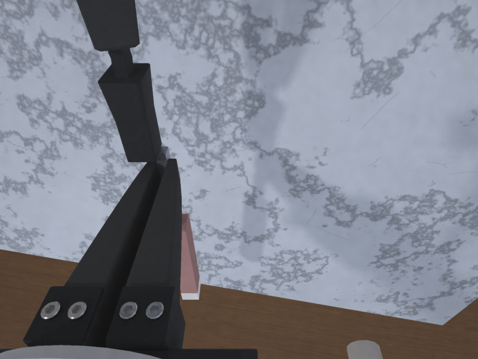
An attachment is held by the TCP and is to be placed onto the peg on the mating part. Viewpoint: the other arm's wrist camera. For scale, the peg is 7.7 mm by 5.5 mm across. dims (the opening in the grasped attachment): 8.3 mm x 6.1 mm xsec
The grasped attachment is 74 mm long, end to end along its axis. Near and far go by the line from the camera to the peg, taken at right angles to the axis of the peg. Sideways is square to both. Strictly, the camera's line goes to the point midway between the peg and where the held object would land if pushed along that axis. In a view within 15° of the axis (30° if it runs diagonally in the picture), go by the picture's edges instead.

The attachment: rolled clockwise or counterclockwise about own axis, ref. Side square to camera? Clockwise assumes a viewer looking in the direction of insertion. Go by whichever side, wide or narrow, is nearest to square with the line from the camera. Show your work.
Across its leading end, its midline runs from [131, 152] to [159, 152]
Square to the camera, that would run from [131, 155] to [159, 149]
So it's rolled about 20° clockwise
Final answer: clockwise
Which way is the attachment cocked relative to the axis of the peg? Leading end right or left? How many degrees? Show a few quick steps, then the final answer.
Leading end at [145, 152]
30 mm back along its center line: [132, 98]
If it were straight, that would be at [131, 98]
The difference has a component of 0.6 px right
At about 2.33 px/mm, that's 0.6 / 2.33 = 0.3 mm
Its rear end leans asin(0.3 / 30) = 1° that way, so its leading end points left
Final answer: left, 1°
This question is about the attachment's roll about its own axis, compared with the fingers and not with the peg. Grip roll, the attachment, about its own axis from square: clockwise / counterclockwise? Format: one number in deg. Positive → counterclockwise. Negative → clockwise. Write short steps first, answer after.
Across its leading end, its midline runs from [131, 152] to [159, 152]
Square in the fingers, that would run from [131, 156] to [159, 149]
So it's rolled about 24° clockwise
Final answer: -24
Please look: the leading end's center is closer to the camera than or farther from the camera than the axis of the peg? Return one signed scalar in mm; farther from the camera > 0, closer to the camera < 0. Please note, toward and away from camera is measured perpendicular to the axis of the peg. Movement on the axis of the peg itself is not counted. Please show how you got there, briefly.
Leading end at [145, 152], peg at [161, 149]
Gap along the axis ≈ 0.8 mm
Pushed straight on, it lands at [145, 153]
Its miss has a component of 1.1 px closer to the camera
Scale that way ≈ 1.09 px/mm
Offset = 1.1 / 1.09 = 1.0 mm
Final answer: -1.0
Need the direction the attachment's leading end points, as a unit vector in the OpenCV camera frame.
[-0.02, 0.75, 0.67]
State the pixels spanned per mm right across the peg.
1.9
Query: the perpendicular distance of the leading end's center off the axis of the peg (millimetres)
8.2 mm
